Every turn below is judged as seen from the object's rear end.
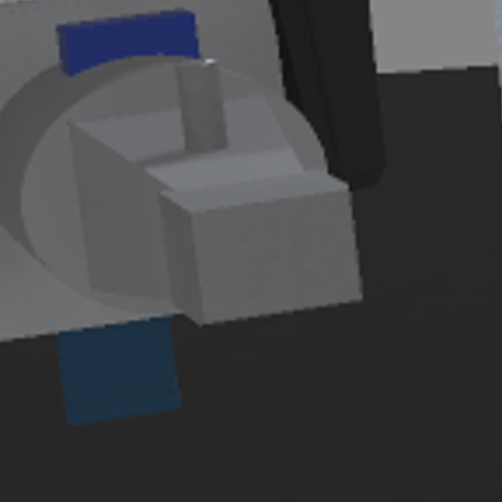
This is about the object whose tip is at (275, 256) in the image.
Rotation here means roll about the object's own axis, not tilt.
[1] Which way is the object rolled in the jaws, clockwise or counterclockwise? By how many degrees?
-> Counterclockwise, 7°
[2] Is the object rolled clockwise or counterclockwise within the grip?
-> Counterclockwise
